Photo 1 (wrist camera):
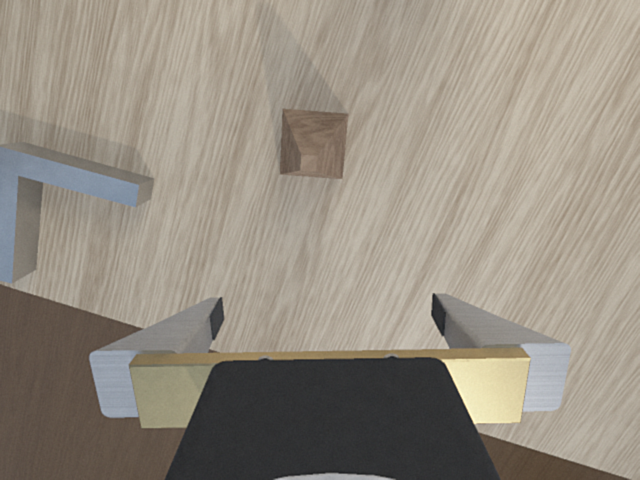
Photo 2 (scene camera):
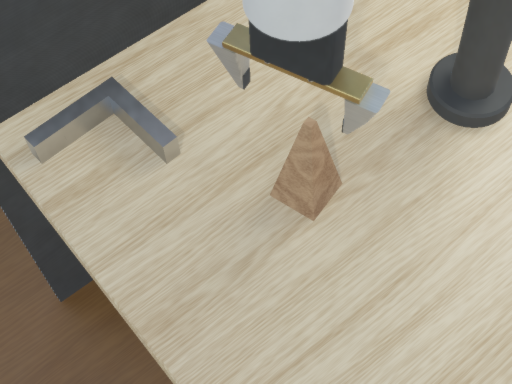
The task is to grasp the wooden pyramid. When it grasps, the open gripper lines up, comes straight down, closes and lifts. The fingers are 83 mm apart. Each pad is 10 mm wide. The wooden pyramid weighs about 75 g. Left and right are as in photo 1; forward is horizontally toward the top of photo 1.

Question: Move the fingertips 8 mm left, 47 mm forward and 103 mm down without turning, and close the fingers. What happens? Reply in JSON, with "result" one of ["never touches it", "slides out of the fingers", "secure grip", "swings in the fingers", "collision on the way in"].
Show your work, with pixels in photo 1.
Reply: Open fingertips: (244, 157) and (382, 154)
Their height above the table: 92 mm
Way in: clear.
The fingers overlap it by 22 mm from their tips.
Width at the pads: 17 mm
Once gripped, the pads press on it about 10° from head-on.
Weight: about 75 g
Center of mass: (312, 148), 2 mm horizontally from the middle of where it's gripped
The pads can hold that.
Answer: {"result": "secure grip"}

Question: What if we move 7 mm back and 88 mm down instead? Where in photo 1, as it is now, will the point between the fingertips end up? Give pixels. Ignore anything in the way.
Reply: (325, 249)

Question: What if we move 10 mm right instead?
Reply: (351, 306)

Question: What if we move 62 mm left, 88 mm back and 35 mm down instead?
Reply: (213, 420)
